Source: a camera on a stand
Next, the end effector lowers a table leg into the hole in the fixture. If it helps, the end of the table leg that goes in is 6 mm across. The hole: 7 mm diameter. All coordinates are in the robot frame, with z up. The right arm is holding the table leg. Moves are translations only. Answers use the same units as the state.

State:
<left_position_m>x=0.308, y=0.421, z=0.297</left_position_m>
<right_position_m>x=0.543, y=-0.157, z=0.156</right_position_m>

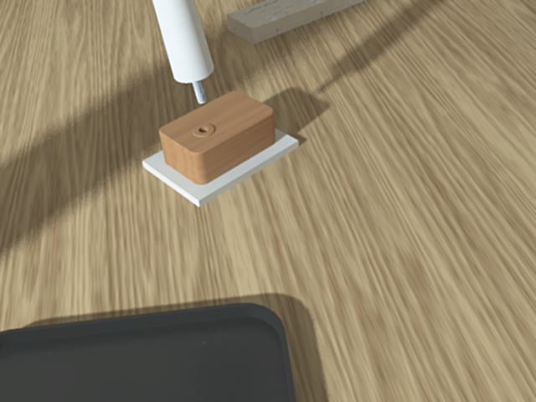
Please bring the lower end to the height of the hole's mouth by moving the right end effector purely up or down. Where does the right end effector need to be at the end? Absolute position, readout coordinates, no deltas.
x=0.543, y=-0.157, z=0.131
